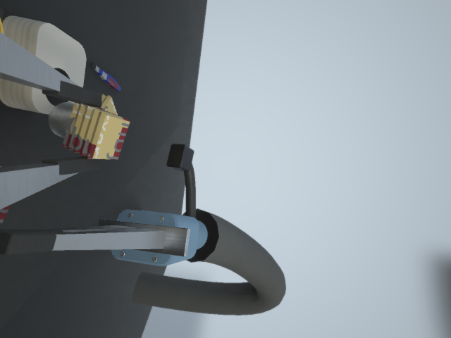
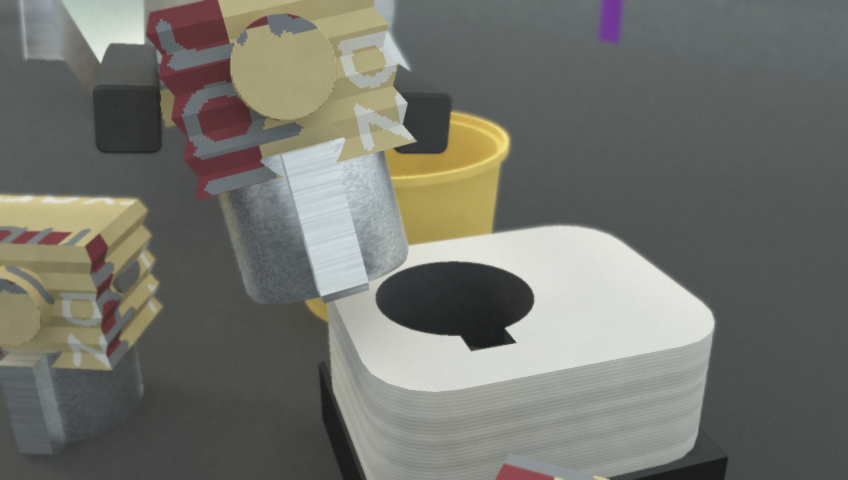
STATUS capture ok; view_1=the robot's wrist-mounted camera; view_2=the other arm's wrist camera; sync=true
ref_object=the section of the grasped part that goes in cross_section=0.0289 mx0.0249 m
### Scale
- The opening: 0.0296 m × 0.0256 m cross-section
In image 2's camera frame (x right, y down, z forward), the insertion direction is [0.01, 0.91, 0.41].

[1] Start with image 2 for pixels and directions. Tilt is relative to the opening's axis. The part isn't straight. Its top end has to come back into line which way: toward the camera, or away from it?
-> toward
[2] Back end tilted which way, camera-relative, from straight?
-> Away from the camera.
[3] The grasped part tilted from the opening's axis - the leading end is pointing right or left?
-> right
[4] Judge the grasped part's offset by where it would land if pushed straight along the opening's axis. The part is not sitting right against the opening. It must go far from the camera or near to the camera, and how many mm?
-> Far from the camera, by 6 mm.
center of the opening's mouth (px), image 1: x=59, y=88
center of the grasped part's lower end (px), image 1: x=65, y=119
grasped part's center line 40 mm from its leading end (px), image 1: x=111, y=138
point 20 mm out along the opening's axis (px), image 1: x=88, y=93
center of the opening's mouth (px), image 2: x=454, y=295
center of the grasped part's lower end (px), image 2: x=330, y=276
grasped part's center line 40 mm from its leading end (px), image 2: x=257, y=8
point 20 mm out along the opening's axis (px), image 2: x=455, y=177
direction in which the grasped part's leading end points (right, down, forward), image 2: [0.24, 0.95, 0.19]
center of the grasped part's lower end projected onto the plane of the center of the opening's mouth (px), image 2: x=333, y=315
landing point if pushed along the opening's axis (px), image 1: x=56, y=117
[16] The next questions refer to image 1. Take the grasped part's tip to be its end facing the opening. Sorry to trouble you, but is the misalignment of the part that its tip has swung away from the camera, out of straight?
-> Yes
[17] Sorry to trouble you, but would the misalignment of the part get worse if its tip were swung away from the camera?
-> Yes
